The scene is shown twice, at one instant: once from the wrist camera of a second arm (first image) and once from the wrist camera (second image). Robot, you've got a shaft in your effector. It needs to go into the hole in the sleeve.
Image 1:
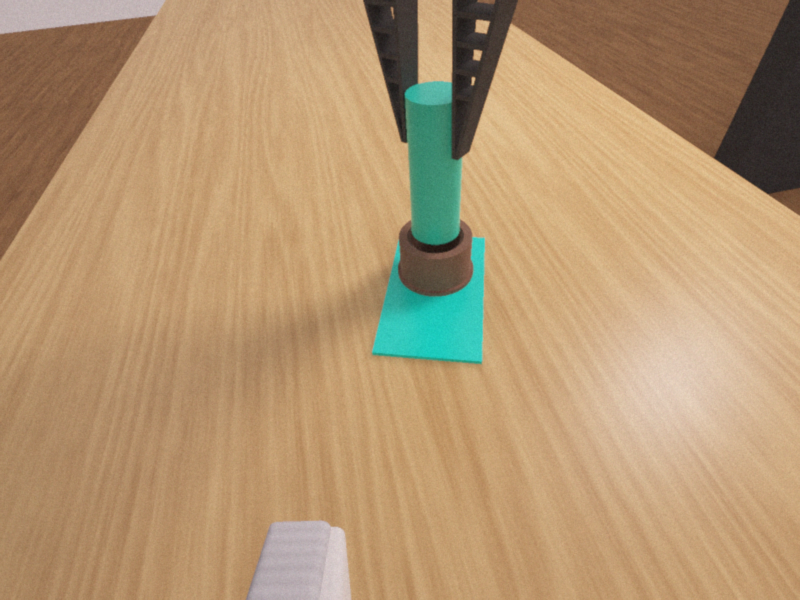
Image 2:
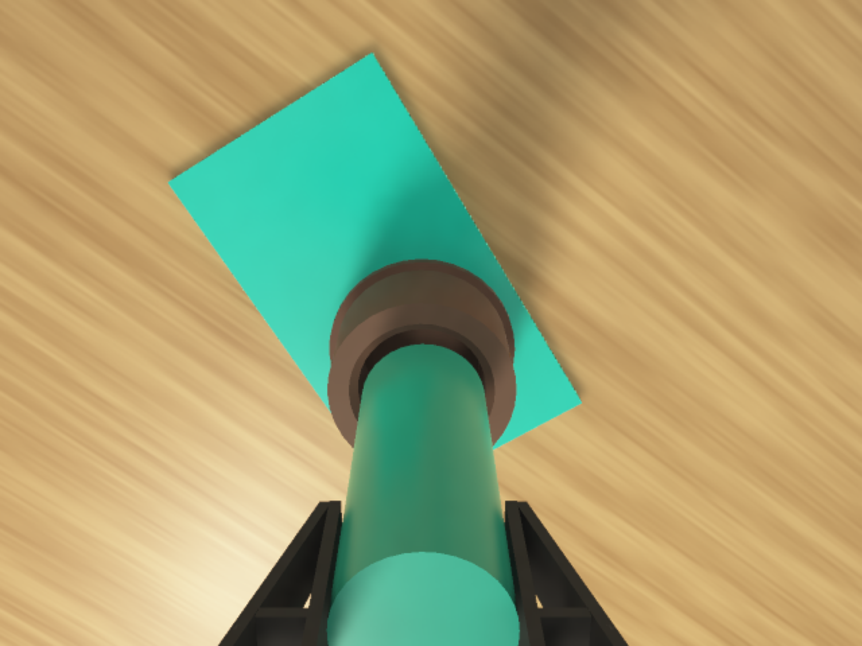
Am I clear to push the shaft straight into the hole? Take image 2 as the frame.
Yes. It's lined up and straight, so guide it straight in.
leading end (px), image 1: (435, 229)
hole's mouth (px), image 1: (435, 235)
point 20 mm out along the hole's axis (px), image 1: (435, 206)
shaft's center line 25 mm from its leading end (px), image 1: (435, 192)
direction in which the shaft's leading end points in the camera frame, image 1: [0.06, 0.70, 0.72]
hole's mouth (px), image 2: (421, 392)
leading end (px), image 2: (423, 401)
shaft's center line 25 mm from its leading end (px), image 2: (423, 454)
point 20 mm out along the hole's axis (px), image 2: (421, 432)
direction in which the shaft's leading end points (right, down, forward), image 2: [0.00, -0.34, 0.94]
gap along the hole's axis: 0.0036 m
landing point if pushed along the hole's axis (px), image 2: (423, 394)
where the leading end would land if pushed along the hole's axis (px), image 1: (435, 234)
